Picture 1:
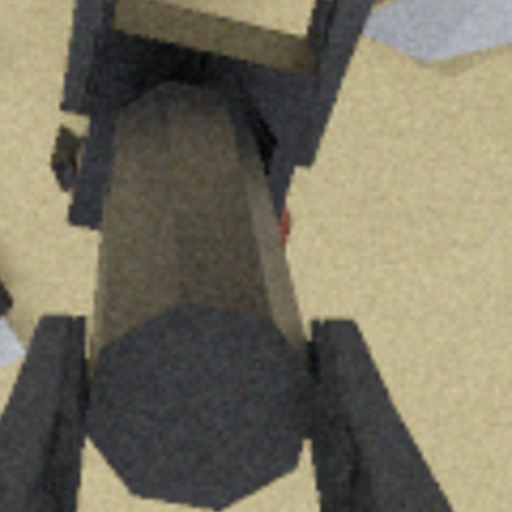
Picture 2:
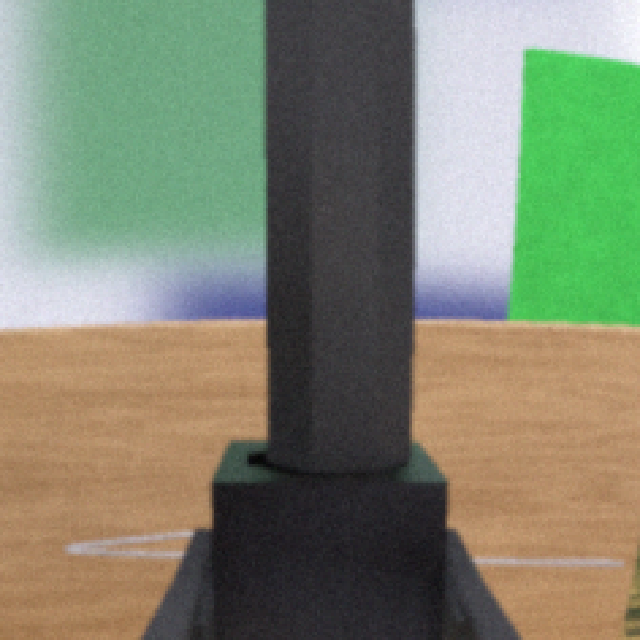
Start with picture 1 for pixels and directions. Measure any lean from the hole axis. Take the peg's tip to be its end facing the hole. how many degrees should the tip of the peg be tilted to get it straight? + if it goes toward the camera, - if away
+2.5°
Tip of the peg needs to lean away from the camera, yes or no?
No
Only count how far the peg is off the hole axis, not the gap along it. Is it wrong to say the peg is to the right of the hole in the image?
Yes
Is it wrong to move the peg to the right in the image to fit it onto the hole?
No
